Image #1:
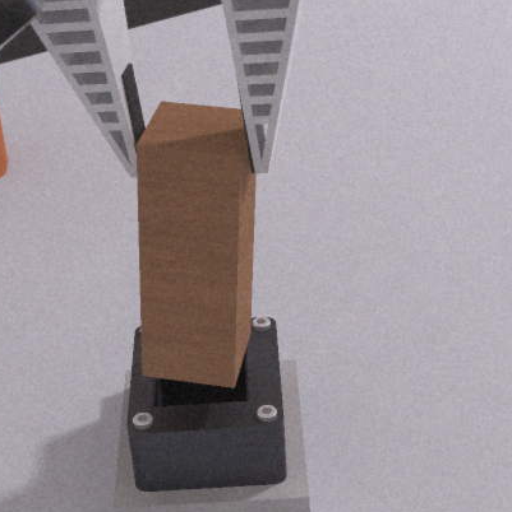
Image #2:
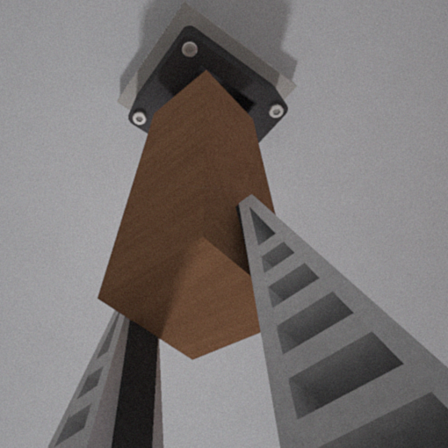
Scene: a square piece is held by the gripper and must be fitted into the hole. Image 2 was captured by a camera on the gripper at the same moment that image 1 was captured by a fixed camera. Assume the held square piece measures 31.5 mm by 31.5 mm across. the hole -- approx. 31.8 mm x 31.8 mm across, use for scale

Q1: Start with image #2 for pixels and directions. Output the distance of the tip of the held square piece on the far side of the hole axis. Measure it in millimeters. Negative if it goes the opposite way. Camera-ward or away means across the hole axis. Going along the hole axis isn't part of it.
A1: -2.1

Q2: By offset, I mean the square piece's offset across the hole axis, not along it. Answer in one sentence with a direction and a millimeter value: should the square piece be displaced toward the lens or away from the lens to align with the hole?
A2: It should be displaced 2.1 mm away from the lens.

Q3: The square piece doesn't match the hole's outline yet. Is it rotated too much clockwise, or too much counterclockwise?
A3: It's rotated too much clockwise.

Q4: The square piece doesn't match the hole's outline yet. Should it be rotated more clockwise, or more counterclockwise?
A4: It should be rotated more counterclockwise.

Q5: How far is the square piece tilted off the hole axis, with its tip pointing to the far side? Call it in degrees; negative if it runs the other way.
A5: -3.9

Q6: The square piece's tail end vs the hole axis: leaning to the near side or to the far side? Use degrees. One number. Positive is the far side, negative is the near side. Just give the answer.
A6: 3.9

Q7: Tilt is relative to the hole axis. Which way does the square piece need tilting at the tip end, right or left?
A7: Left

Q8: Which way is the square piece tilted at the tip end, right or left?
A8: Right
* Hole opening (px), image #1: (200, 373)
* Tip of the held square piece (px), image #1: (197, 353)
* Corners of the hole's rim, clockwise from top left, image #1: (157, 348), (244, 343), (246, 399), (153, 405)
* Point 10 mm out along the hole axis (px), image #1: (198, 350)
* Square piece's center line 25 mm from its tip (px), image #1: (198, 294)
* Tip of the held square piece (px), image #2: (203, 116)
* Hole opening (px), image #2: (207, 110)
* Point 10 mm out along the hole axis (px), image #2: (208, 119)
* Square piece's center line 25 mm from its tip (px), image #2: (202, 147)
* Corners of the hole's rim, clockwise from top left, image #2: (201, 65), (254, 103), (213, 150), (162, 116)
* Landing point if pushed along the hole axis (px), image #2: (202, 106)
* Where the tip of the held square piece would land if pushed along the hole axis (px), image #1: (200, 379)

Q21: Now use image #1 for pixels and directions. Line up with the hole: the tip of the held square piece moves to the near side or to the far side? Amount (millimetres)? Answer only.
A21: 3.2 mm to the far side

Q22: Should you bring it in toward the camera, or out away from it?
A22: Out away from it
